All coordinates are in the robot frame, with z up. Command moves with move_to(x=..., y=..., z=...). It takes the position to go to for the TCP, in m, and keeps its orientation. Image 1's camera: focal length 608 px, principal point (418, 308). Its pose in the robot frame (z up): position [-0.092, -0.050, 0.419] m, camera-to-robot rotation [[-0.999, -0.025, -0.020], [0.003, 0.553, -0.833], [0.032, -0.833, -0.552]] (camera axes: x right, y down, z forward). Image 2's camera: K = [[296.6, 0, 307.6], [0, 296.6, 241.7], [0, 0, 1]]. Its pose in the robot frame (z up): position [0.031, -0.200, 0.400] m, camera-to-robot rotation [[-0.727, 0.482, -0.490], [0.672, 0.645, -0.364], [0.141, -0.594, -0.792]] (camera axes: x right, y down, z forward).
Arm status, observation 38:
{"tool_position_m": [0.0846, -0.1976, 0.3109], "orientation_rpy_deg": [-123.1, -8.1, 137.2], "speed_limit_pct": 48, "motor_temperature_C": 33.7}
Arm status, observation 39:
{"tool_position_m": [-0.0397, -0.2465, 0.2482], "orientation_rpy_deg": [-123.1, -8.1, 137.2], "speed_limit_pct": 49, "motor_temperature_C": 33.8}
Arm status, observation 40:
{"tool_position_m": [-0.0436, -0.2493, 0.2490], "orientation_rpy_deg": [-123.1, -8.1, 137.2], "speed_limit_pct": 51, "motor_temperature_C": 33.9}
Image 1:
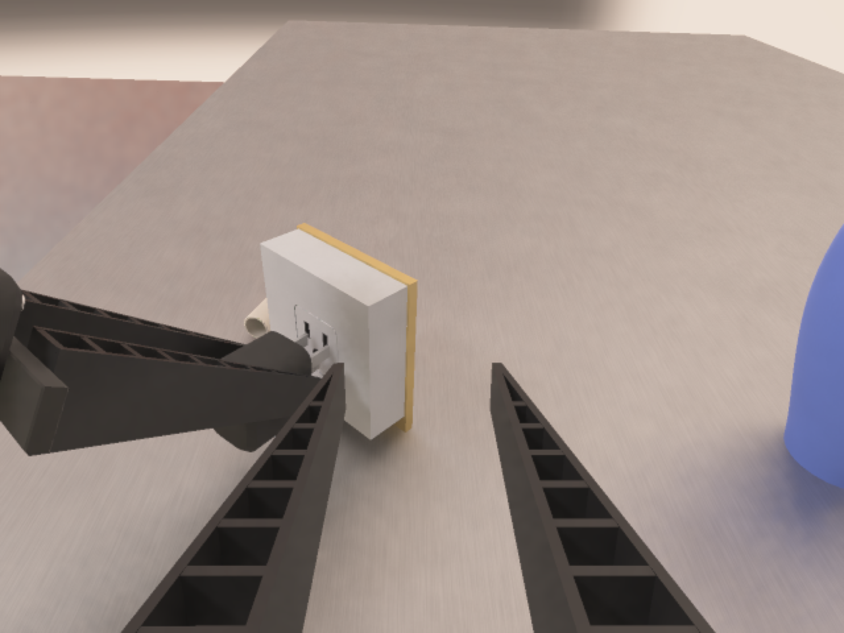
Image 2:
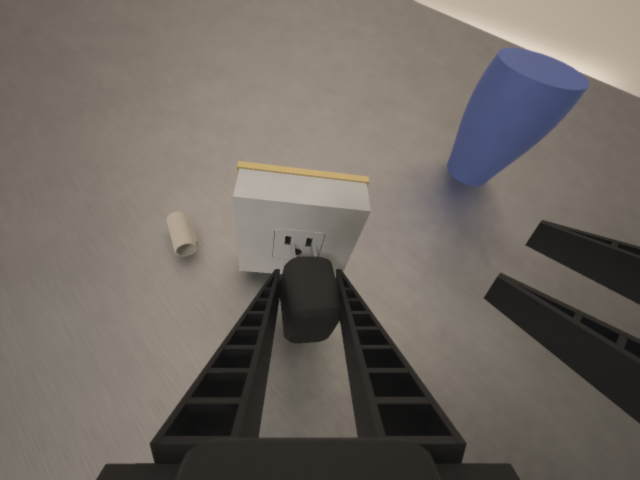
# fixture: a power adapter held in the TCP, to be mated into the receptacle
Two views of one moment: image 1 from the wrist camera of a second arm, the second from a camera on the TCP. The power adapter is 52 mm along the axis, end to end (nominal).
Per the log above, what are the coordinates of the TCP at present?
[-0.0436, -0.2493, 0.2490]
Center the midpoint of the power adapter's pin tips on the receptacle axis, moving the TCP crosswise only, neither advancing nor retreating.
move_to(x=-0.0420, y=-0.2508, z=0.2519)
